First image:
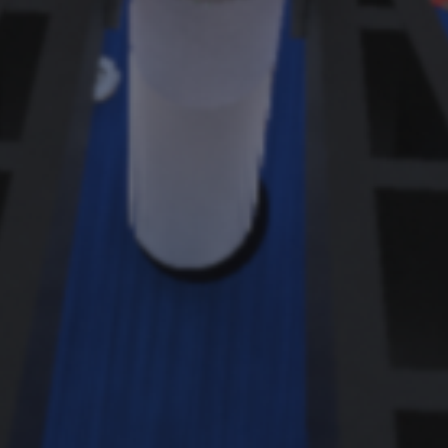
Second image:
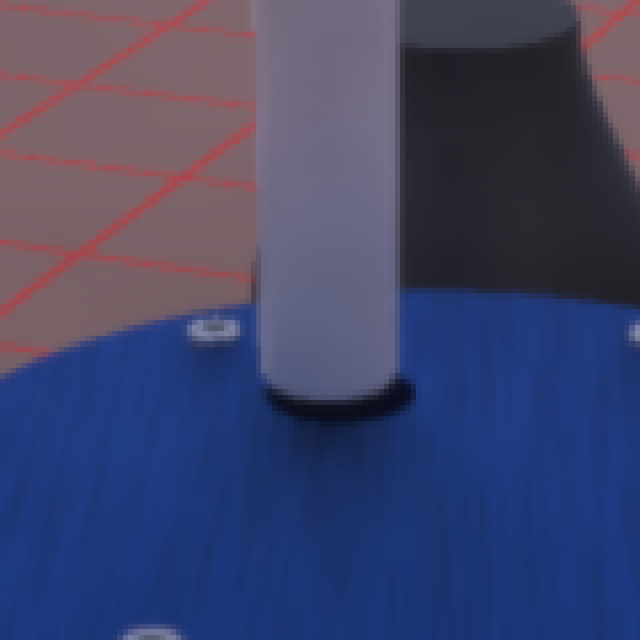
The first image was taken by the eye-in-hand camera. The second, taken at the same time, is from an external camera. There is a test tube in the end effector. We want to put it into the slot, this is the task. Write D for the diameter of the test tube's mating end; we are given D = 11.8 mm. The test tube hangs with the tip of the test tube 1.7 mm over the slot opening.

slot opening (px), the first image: (201, 211)
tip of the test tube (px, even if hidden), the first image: (191, 205)
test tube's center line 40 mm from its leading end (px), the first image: (205, 19)
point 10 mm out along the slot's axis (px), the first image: (204, 170)
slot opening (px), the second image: (340, 393)
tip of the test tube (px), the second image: (329, 375)
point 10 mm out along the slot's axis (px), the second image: (339, 284)
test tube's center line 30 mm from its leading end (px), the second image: (326, 39)
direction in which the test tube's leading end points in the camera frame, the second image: [0.00, 0.92, 0.39]
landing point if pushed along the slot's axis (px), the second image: (329, 394)
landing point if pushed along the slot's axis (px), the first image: (191, 212)
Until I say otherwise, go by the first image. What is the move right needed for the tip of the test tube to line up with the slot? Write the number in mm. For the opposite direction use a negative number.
0.9
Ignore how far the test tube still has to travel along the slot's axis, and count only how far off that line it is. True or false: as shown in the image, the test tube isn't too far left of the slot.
False
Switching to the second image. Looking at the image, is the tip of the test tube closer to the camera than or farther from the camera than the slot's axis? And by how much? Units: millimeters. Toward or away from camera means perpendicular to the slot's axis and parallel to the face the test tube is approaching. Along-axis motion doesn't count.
closer, 0.2 mm
